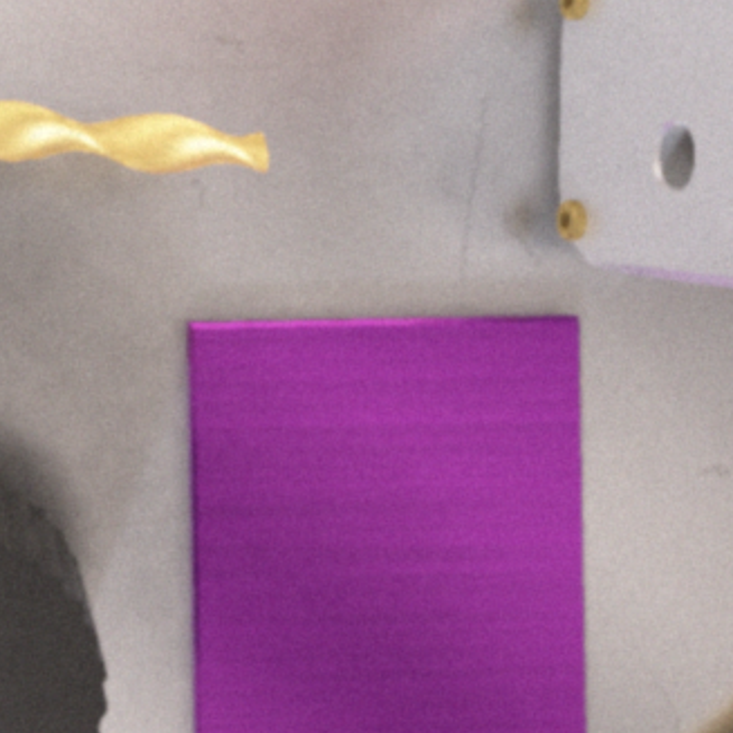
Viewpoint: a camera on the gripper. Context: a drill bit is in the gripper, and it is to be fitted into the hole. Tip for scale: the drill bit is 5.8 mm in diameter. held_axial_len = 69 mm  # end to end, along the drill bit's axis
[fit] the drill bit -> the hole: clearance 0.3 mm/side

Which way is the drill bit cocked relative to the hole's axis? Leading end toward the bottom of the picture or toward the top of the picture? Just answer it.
down
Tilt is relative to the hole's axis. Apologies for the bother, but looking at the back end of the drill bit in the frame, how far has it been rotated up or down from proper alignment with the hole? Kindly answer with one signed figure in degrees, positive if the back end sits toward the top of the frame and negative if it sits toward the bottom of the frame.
+4°
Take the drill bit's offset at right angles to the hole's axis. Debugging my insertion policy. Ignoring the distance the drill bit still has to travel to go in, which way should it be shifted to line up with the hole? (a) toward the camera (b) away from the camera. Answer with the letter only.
b
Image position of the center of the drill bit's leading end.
(262, 152)
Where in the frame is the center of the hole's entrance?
(673, 156)
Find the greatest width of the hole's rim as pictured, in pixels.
66 px
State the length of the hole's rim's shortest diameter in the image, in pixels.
37 px
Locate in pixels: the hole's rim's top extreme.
(674, 124)
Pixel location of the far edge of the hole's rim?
(655, 156)
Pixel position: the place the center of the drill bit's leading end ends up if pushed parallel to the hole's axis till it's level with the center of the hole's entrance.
(678, 159)
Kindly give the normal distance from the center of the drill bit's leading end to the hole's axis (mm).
1 mm
